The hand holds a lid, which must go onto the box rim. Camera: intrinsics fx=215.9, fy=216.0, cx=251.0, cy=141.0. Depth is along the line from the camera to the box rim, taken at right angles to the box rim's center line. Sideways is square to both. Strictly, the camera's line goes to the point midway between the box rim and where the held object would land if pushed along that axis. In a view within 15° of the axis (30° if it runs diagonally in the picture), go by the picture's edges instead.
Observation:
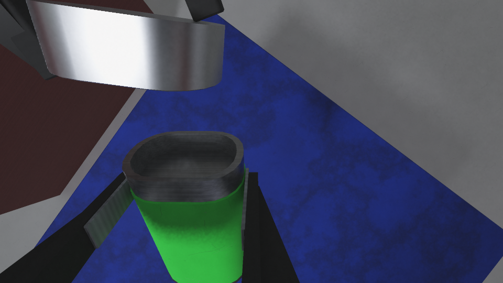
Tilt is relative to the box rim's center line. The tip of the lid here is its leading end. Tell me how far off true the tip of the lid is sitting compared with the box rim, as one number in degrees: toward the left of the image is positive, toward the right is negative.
9°

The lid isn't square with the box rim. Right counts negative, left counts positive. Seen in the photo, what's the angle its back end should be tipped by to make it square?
9°

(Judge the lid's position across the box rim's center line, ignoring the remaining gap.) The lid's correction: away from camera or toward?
Toward the camera.

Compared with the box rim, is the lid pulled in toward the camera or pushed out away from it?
Pushed out

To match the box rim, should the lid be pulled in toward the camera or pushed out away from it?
Pulled in

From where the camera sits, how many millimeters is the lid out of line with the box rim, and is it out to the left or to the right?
6.8 mm, to the left

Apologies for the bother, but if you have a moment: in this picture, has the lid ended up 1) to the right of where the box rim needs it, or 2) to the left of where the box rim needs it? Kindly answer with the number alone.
2
